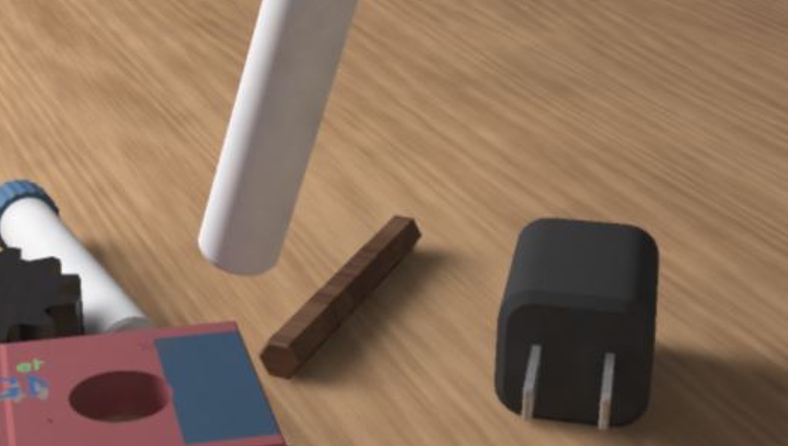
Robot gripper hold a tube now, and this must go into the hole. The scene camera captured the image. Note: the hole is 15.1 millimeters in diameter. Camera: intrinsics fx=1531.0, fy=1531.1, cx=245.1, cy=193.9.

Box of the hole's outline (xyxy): [68, 370, 172, 422]
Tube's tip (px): (237, 253)

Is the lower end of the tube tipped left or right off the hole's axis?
Left
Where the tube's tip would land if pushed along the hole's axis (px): (238, 331)
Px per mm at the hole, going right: 6.9
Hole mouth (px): (120, 395)

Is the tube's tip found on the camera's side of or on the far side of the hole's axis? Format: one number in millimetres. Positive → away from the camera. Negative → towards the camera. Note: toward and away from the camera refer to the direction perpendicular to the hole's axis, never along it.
18
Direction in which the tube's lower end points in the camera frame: [-0.23, 0.82, 0.52]

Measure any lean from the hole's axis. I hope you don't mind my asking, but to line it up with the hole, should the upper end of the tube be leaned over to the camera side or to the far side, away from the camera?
Far side
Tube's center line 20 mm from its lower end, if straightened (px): (234, 131)
